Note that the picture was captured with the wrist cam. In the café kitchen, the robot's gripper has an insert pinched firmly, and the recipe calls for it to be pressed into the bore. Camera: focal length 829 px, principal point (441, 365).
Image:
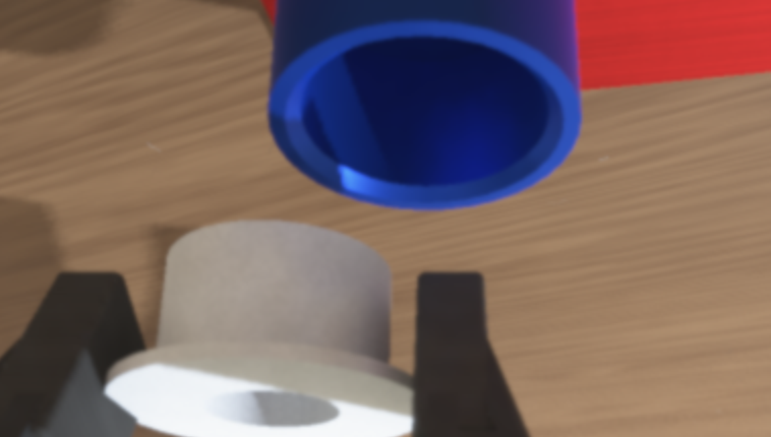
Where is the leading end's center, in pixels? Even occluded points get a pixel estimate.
(282, 274)
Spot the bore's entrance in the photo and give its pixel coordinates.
(425, 132)
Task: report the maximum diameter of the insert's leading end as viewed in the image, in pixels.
224
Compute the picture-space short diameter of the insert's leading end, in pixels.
94
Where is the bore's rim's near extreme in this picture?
(440, 47)
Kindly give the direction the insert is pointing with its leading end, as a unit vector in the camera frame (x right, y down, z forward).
[0.00, -0.95, 0.33]
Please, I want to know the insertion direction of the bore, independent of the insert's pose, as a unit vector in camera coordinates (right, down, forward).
[0.00, -0.95, 0.33]
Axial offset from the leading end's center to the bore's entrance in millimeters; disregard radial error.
11 mm
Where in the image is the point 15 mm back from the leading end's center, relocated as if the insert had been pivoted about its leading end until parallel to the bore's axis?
(275, 374)
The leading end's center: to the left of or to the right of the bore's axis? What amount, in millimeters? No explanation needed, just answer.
18 mm left
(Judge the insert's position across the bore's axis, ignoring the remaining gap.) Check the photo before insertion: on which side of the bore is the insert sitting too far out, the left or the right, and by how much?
The left, 18 mm
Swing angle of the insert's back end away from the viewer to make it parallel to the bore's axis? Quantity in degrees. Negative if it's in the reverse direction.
0
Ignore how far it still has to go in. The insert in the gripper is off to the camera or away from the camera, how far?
Away from the camera, 20 mm.
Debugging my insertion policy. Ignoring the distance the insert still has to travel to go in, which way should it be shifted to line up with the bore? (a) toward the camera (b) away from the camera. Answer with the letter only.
a
